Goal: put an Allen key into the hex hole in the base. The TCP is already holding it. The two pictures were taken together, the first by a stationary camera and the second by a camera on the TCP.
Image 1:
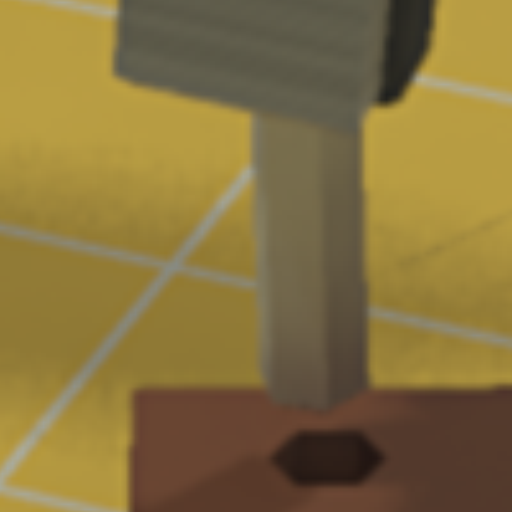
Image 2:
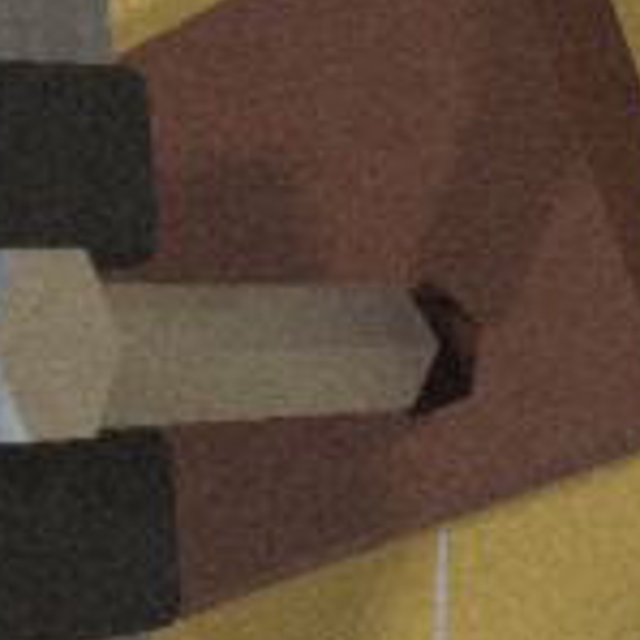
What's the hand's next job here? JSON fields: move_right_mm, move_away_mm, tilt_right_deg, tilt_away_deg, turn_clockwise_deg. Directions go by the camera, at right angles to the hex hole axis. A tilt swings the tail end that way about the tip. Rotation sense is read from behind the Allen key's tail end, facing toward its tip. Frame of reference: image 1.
{"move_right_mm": 1.0, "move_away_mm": 0.0, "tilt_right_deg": 1, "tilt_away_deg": 1, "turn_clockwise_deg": -17}
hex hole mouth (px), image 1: [328, 457]
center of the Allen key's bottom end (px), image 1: [315, 385]
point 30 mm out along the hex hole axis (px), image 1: [324, 133]
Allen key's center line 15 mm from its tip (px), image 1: [309, 225]
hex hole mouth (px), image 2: [422, 349]
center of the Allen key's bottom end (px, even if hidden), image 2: [381, 348]
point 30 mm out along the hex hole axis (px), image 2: [162, 368]
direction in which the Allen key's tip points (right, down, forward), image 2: [0.62, 0.00, 0.78]
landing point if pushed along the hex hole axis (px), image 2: [434, 345]
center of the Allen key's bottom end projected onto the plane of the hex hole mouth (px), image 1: [315, 457]
